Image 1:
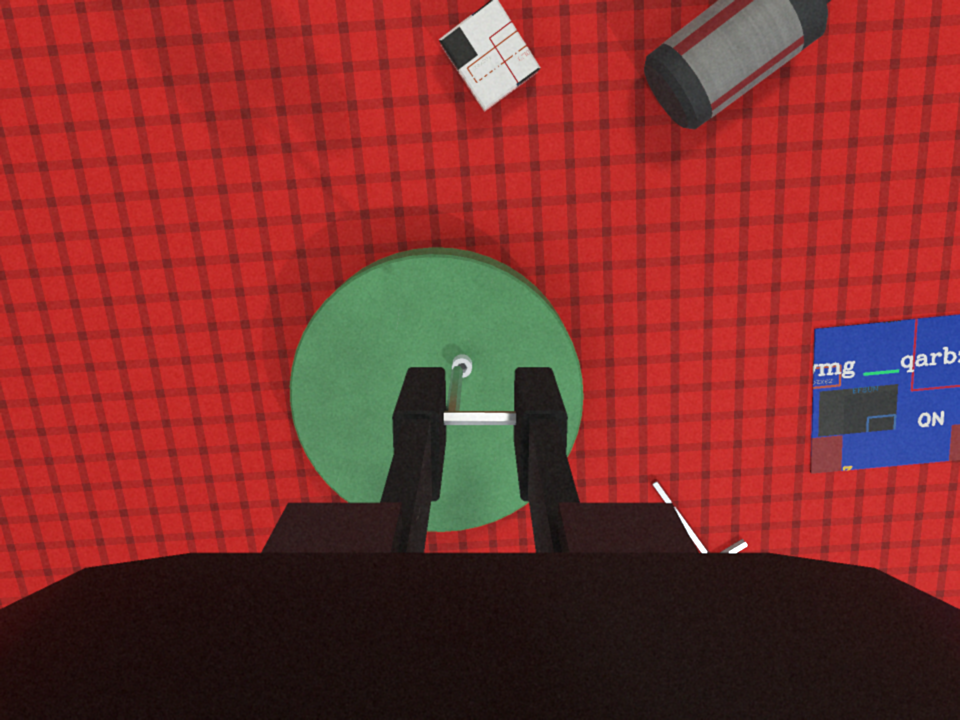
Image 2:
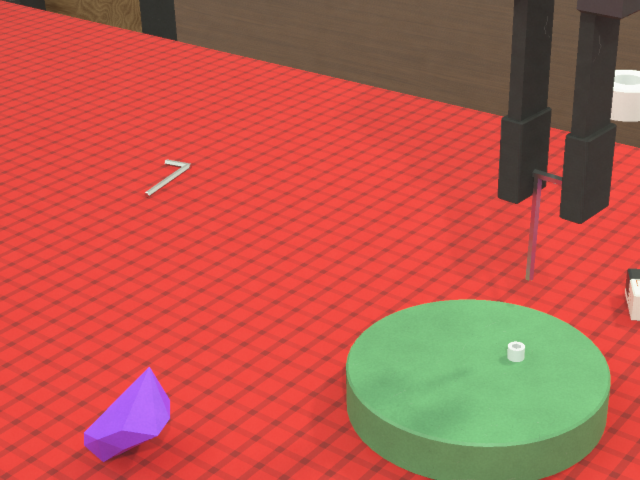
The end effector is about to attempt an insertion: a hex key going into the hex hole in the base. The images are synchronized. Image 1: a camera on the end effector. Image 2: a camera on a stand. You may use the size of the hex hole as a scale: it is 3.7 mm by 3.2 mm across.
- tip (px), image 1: (457, 370)
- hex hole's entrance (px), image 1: (461, 368)
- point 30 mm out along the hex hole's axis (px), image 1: (459, 399)
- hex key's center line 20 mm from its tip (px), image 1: (454, 391)
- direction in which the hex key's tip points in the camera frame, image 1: [0.00, -0.24, 0.97]
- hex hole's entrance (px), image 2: (516, 346)
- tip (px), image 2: (529, 278)
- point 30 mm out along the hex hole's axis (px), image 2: (521, 274)
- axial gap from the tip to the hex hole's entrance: 25.1 mm
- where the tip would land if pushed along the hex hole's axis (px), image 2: (525, 338)
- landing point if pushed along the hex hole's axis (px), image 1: (459, 347)
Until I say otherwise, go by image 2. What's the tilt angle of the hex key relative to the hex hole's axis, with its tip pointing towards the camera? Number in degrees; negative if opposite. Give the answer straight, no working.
2
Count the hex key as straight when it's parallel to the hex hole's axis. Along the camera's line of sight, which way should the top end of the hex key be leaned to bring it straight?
Toward the camera
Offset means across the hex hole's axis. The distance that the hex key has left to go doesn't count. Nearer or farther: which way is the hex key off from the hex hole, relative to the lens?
Farther
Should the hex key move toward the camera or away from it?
toward
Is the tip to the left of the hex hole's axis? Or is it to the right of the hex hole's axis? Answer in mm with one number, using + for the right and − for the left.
3.0
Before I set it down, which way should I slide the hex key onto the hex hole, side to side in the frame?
Left
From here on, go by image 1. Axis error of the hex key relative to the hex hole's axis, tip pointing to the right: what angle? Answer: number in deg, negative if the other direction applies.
0
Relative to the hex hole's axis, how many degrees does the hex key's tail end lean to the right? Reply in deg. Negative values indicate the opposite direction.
0
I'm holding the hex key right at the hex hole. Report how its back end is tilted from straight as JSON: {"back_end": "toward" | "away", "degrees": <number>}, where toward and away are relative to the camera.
{"back_end": "toward", "degrees": 2}
